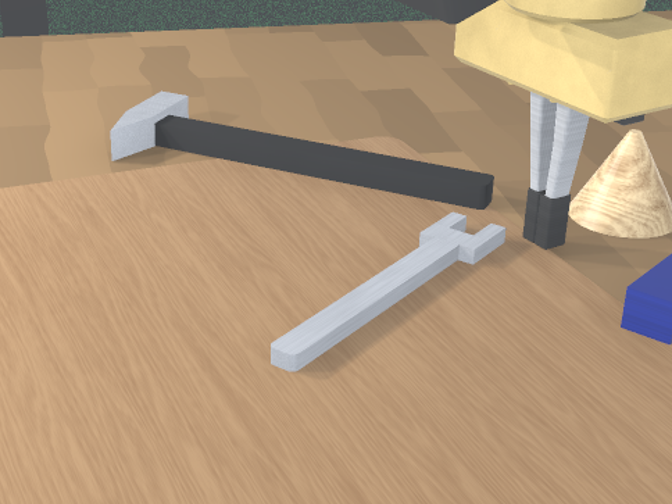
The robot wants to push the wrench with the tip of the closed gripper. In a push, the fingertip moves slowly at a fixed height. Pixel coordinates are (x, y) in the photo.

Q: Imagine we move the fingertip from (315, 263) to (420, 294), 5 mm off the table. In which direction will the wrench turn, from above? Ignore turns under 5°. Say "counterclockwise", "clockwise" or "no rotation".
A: counterclockwise
